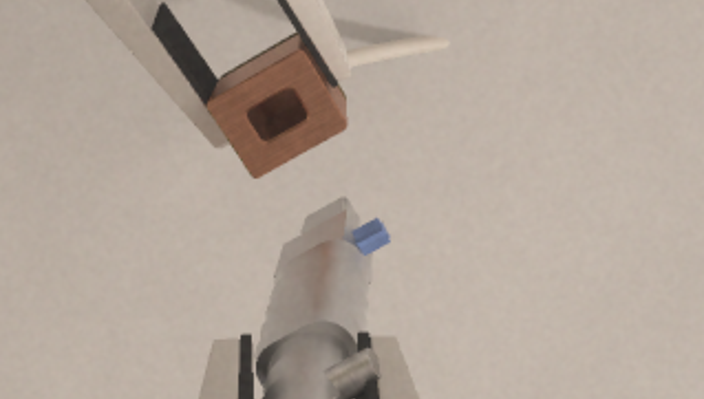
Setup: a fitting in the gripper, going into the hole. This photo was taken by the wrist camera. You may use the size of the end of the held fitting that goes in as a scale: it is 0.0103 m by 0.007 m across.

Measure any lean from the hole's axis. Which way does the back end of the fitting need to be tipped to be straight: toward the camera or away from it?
The back end needs to be tipped away from the camera.
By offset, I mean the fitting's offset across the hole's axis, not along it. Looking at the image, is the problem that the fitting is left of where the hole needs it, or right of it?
It's right of it.
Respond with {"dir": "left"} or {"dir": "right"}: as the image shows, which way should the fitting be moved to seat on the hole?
{"dir": "left"}
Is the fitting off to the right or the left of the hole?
It's off to the right.
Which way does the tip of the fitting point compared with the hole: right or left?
Right
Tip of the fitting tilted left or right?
Right
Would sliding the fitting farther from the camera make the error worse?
Yes
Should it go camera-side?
Yes.
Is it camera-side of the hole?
No.
